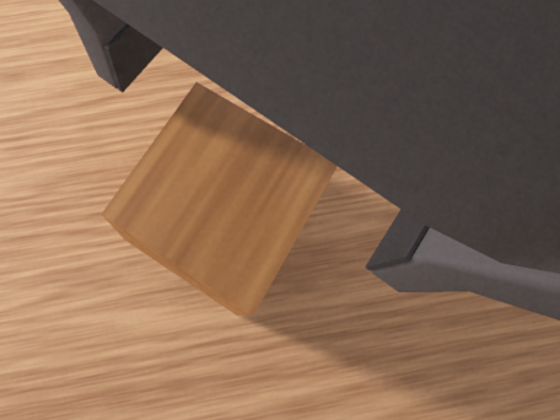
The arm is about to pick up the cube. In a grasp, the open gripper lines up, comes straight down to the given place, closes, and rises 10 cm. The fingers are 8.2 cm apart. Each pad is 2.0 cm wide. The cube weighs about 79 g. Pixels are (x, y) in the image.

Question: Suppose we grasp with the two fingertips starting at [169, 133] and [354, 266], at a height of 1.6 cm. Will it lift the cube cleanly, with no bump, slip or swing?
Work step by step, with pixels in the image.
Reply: Way in: clear.
The fingers overlap it by 3.4 cm from their tips.
Width at the pads: 5.0 cm
Once gripped, the pads press on it head-on.
Weight: about 79 g
Center of mass: [217, 207], 1.5 cm horizontally from the middle of where it's gripped
The pads can hold that.
Answer: Yes
